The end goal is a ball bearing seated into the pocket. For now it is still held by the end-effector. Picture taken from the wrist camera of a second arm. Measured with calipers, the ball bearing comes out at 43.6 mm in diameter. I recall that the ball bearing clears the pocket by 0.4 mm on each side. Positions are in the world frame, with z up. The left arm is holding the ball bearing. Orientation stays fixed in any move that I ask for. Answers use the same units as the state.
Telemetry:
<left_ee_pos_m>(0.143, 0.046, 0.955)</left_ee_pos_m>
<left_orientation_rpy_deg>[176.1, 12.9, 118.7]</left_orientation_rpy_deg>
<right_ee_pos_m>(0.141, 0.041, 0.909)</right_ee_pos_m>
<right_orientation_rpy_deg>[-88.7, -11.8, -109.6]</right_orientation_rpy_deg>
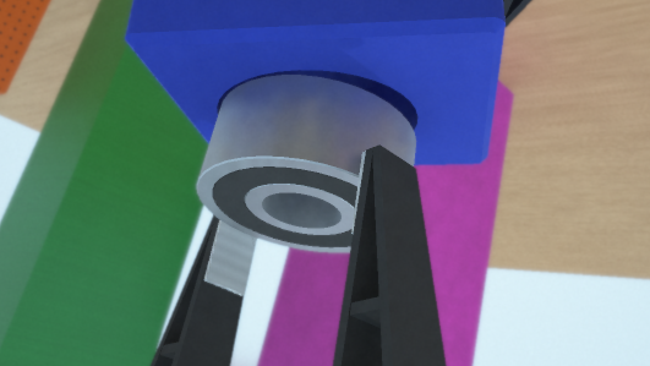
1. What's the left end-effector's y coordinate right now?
0.046 m
